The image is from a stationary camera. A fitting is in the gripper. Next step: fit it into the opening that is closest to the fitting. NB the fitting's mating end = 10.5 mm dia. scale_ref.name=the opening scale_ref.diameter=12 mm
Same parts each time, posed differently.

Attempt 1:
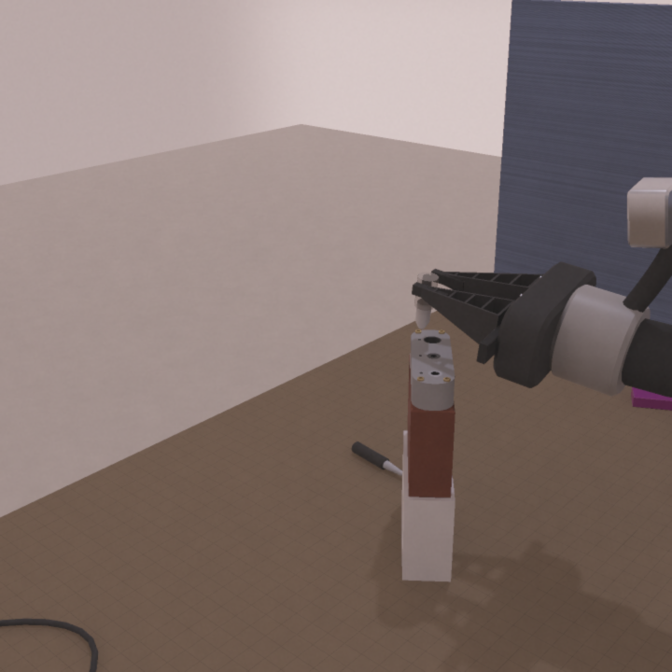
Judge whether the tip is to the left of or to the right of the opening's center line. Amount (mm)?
8.2 mm left
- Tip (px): (421, 327)
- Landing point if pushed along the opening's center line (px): (421, 339)

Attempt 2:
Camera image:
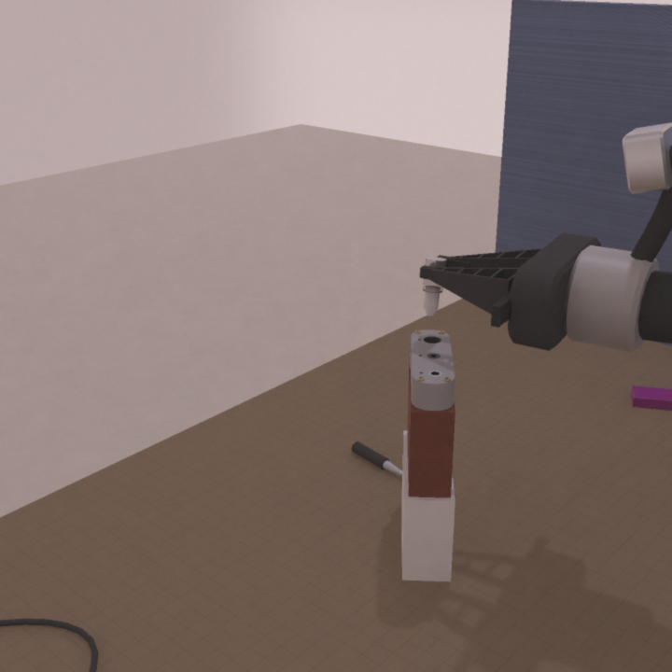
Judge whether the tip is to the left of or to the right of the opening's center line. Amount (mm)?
2.3 mm left
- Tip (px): (430, 315)
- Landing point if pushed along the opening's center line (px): (429, 339)

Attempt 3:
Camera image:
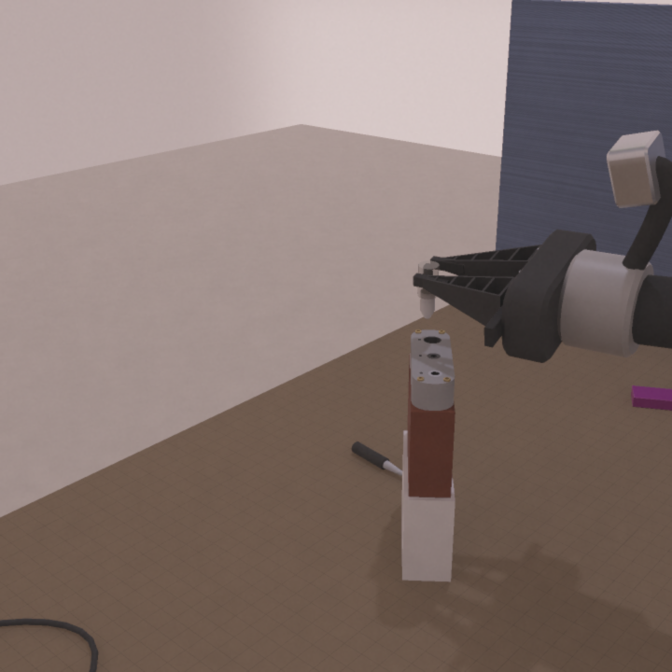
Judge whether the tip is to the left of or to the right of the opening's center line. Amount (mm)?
4.3 mm left
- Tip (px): (427, 317)
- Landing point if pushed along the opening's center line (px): (426, 337)

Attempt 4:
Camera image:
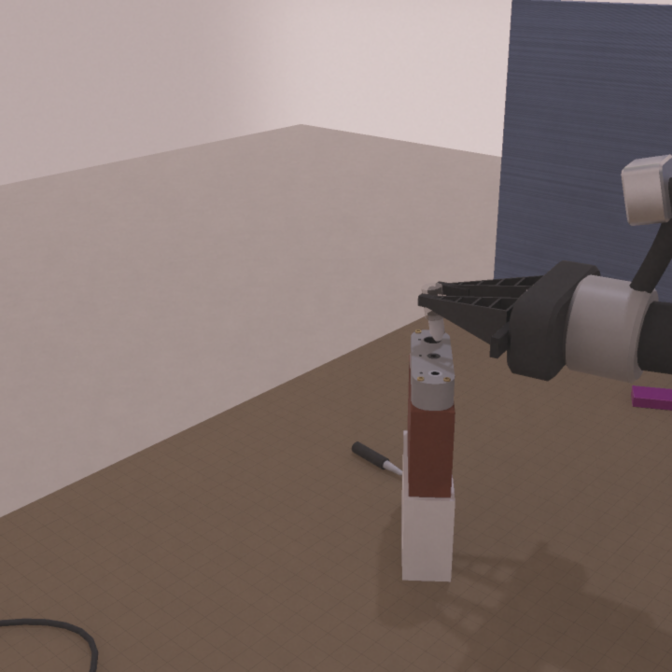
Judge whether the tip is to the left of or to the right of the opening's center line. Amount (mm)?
4.2 mm right
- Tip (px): (438, 339)
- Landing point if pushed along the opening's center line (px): (438, 342)
